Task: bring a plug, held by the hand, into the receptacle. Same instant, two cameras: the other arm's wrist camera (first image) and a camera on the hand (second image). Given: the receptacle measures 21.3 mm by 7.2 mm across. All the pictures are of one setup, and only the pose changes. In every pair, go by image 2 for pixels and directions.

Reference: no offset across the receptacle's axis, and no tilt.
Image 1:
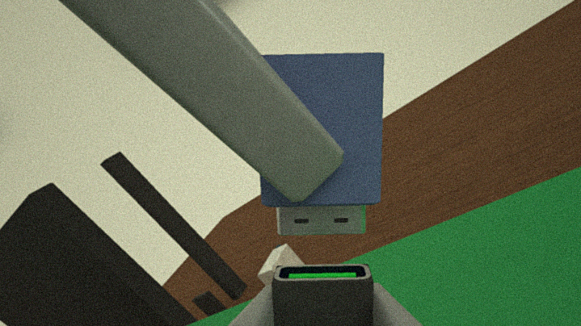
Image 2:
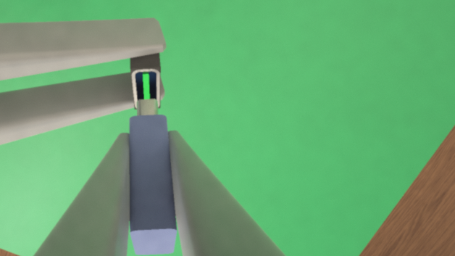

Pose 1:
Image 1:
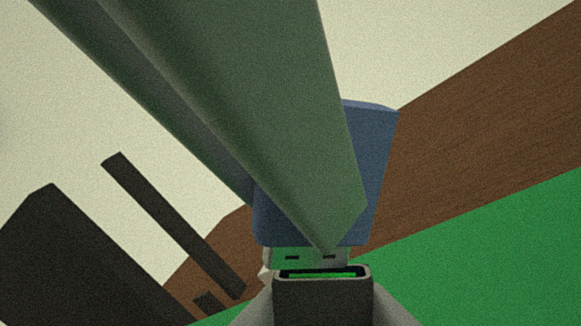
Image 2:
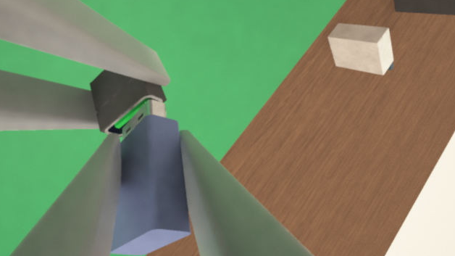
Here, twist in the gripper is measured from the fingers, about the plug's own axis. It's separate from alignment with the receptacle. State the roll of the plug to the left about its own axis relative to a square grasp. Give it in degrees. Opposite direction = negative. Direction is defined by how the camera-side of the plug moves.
-29.4
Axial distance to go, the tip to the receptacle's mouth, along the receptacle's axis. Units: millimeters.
2.9 mm

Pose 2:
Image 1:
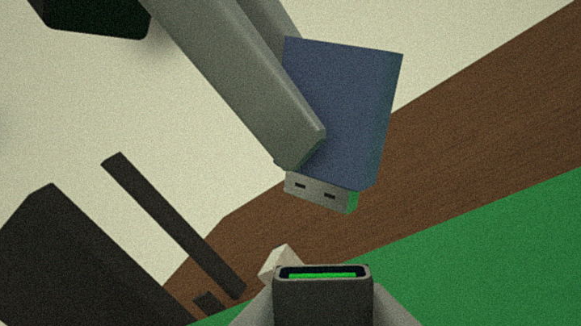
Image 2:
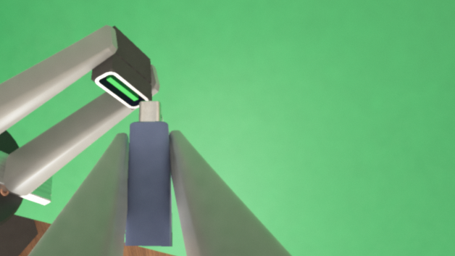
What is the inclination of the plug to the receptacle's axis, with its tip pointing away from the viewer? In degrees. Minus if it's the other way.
-13.1
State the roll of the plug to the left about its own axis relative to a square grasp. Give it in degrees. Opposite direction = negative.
4.3
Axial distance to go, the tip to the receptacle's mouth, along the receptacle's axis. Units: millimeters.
15.5 mm

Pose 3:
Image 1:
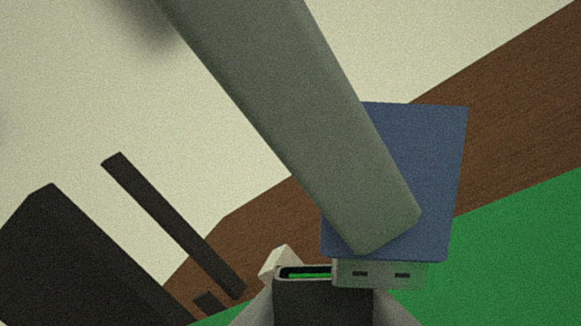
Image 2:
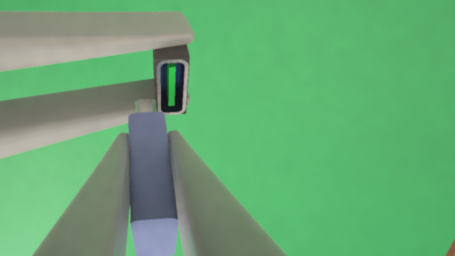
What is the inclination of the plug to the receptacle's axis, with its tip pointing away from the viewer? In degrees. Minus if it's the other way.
-4.0
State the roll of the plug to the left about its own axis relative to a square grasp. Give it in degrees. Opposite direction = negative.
0.0
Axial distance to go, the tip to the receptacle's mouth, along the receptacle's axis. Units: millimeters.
0.9 mm
